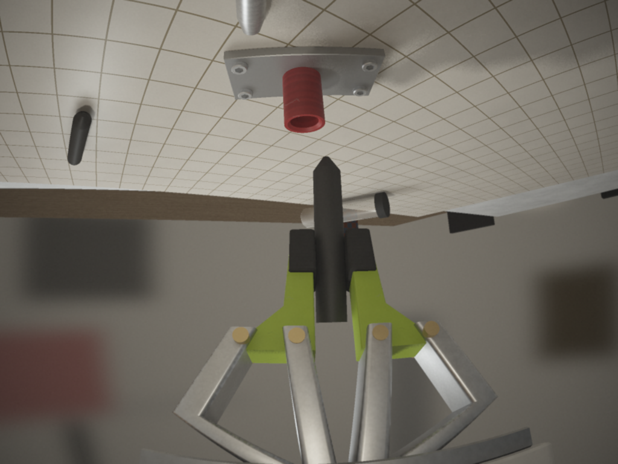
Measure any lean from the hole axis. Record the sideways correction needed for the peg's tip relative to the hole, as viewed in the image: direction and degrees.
Left, 2.4°

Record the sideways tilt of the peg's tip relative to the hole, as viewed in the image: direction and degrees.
Right, 2.4°

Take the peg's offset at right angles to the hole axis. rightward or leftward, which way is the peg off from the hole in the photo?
rightward

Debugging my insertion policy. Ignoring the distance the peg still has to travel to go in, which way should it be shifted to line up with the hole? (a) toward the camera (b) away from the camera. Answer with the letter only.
a

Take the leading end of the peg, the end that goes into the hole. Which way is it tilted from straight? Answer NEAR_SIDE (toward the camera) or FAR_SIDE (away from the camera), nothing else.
FAR_SIDE

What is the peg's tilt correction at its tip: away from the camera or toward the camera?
The tip needs 8.4° toward the camera.
